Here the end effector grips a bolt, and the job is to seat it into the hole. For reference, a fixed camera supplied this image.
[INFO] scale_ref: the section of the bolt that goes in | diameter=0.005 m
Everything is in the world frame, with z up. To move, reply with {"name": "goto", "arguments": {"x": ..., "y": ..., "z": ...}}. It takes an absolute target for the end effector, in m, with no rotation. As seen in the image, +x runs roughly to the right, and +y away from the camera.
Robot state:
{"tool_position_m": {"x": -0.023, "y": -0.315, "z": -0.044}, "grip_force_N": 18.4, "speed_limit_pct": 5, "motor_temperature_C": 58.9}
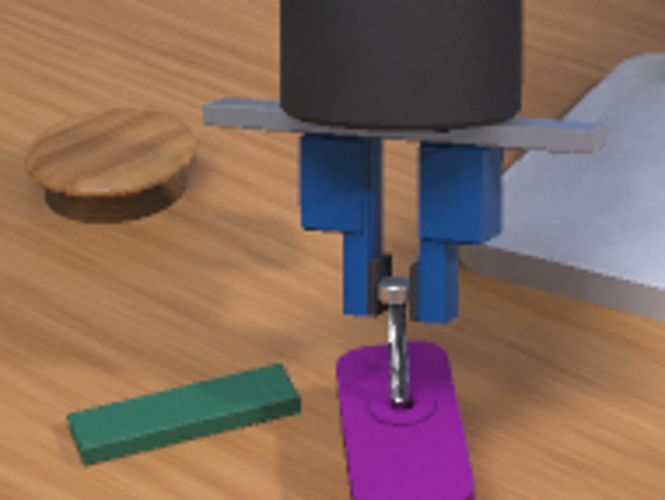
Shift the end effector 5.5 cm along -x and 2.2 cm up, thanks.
{"name": "goto", "arguments": {"x": -0.078, "y": -0.315, "z": -0.022}}
